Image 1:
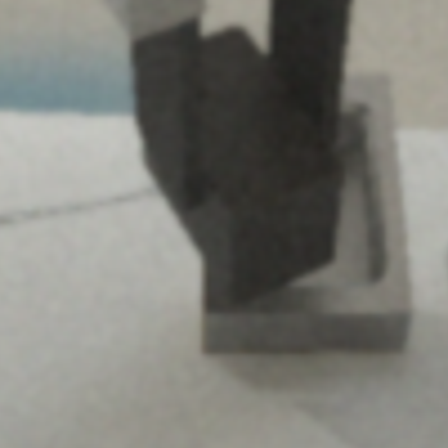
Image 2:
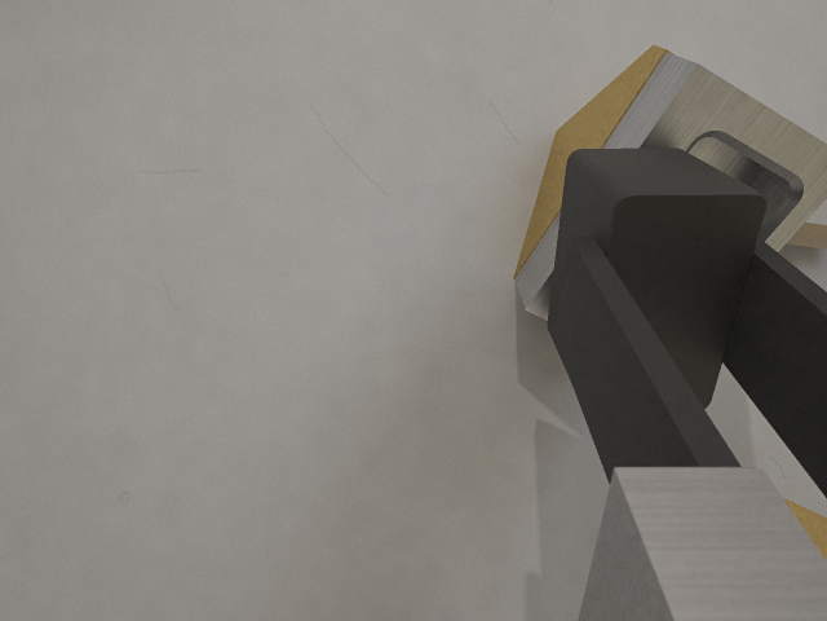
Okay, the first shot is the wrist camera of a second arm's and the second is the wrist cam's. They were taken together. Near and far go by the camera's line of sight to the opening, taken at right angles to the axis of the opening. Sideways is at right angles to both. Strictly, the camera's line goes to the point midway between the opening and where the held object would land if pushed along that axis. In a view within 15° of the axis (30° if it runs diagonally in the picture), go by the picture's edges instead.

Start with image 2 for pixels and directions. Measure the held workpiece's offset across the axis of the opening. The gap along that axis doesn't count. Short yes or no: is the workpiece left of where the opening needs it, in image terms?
Yes
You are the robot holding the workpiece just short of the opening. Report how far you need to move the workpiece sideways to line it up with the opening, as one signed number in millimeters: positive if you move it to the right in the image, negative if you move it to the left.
+13 mm
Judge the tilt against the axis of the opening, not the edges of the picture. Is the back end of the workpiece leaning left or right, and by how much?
Right, 3°
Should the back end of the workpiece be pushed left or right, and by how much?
Left, 3°
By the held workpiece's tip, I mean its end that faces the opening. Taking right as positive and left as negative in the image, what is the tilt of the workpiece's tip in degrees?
-3°
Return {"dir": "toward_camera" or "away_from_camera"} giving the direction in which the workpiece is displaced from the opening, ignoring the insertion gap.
{"dir": "toward_camera"}
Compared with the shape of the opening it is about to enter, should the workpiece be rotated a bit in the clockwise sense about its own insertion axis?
Yes
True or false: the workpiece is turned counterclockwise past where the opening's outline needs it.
True
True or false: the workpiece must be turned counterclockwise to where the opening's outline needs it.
False
